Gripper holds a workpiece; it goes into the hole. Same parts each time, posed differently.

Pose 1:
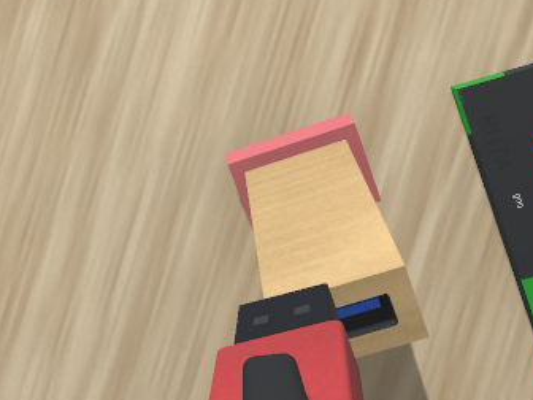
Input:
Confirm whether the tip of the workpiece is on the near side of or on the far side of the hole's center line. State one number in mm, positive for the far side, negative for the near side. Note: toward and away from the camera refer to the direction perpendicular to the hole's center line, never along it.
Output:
-4.4

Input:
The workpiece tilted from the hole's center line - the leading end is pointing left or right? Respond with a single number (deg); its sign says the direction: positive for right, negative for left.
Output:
5

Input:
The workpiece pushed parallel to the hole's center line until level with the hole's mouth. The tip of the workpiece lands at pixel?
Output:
[287, 304]

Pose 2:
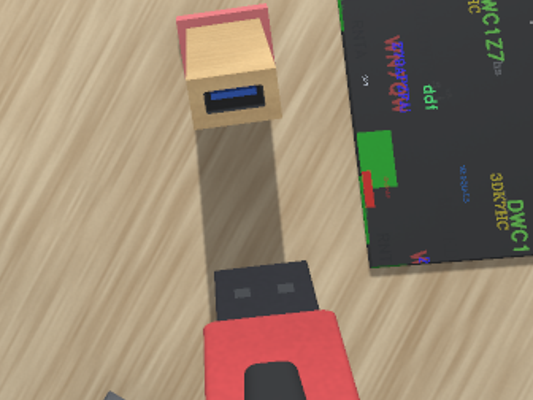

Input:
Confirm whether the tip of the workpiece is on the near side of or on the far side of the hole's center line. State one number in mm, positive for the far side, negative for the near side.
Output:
0.0

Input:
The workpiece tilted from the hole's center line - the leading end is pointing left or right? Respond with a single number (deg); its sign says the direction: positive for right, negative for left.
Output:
0

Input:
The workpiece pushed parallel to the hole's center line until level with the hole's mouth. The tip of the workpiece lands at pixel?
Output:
[234, 99]

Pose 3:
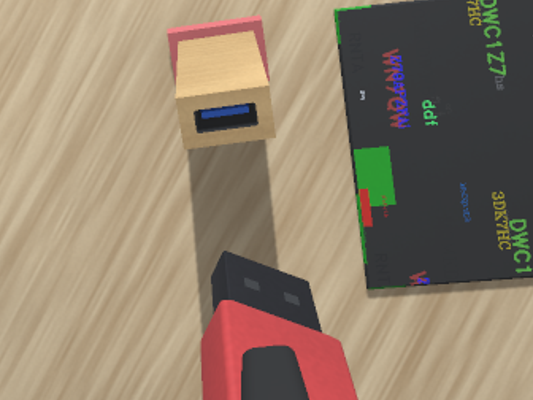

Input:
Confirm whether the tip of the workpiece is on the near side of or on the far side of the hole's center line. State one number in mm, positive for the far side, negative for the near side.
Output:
-1.2

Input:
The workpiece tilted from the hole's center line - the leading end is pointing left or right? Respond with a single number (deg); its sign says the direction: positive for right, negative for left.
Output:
-1

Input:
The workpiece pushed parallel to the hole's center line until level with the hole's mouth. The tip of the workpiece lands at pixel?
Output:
[234, 111]

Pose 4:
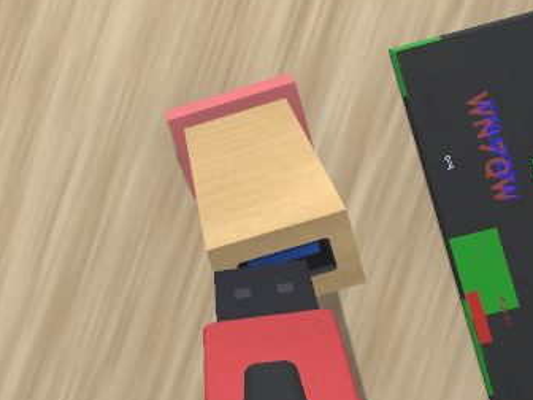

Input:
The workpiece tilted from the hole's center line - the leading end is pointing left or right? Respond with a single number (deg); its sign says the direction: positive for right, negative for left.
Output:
4

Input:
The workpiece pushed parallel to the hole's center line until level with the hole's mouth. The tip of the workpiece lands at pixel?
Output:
[260, 274]
